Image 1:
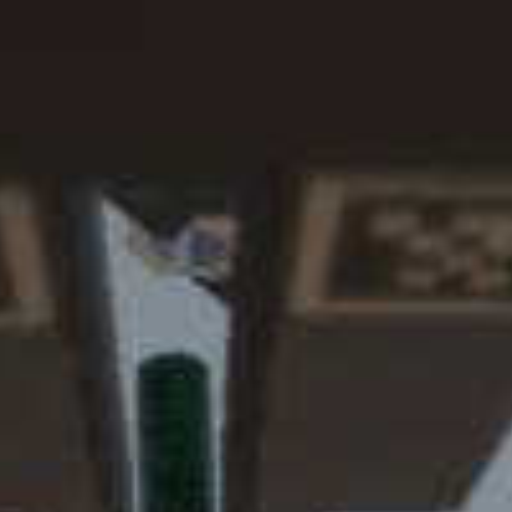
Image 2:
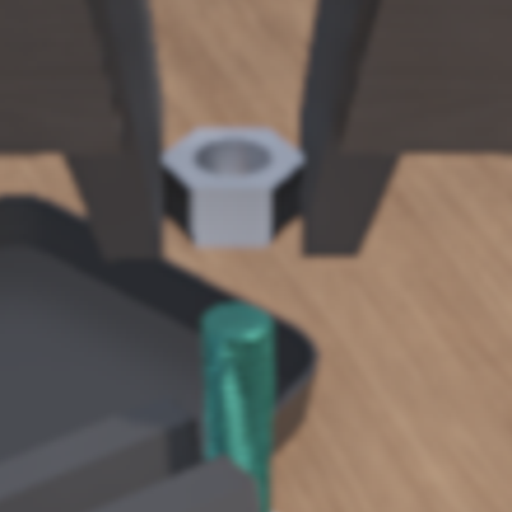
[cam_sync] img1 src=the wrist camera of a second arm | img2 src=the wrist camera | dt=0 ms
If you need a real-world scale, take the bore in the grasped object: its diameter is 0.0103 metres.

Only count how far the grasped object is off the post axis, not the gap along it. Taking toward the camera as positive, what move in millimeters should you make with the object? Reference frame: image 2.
-3.5 mm
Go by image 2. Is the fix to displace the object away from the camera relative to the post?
Yes
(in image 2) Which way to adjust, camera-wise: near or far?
Far.
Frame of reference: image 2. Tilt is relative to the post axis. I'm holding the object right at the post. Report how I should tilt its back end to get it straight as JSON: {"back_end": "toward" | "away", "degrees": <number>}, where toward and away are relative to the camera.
{"back_end": "away", "degrees": 5.8}
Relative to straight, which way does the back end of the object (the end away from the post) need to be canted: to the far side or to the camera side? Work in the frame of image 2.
Far side
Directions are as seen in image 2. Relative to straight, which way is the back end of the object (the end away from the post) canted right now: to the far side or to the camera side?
Camera side
